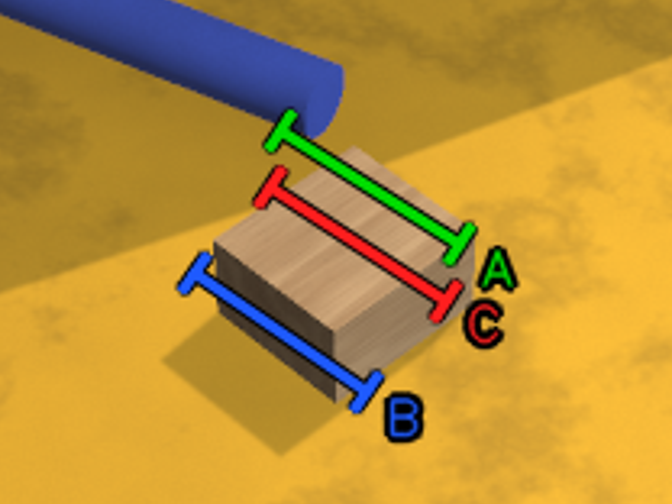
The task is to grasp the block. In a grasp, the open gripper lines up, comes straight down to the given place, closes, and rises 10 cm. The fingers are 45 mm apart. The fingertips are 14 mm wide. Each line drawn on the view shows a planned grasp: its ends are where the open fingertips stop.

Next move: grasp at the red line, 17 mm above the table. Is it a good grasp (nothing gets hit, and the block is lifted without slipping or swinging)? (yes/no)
yes
